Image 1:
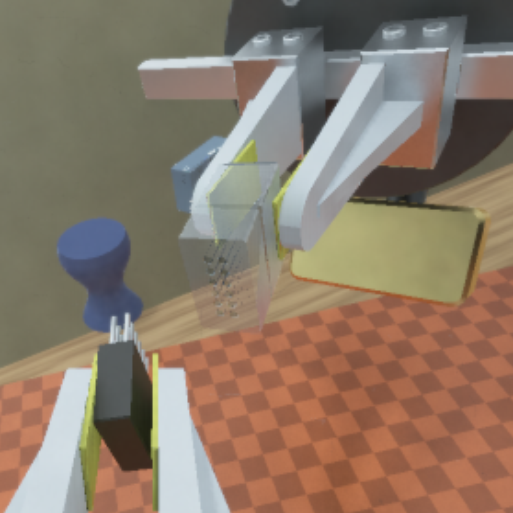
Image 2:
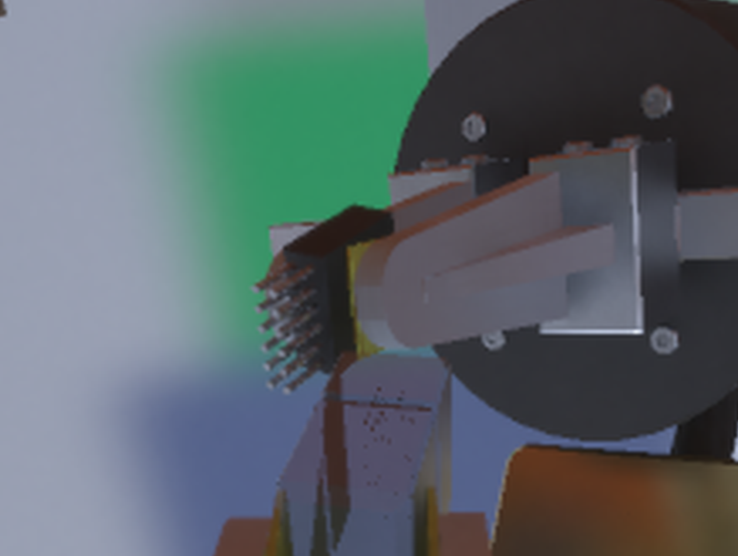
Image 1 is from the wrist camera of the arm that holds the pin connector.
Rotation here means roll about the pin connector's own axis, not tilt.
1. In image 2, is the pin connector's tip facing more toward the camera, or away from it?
Toward
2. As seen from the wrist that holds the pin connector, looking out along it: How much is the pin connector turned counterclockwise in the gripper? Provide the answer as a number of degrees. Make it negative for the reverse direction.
+14
